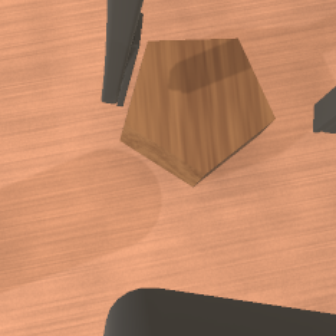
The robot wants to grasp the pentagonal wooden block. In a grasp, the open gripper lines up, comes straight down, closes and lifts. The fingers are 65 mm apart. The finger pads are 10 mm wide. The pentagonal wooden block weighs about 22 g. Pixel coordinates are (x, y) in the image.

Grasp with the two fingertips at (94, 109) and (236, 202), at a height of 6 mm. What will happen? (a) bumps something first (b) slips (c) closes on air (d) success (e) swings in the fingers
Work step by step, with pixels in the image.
Way in: clear.
The fingers overlap it by 12 mm from their tips.
Width at the pads: 38 mm
Once gripped, the pads press on it about 20° from head-on.
Weight: about 22 g
Center of mass: (192, 108), 22 mm horizontally from the middle of where it's gripped
The pads can hold that.
Answer: d
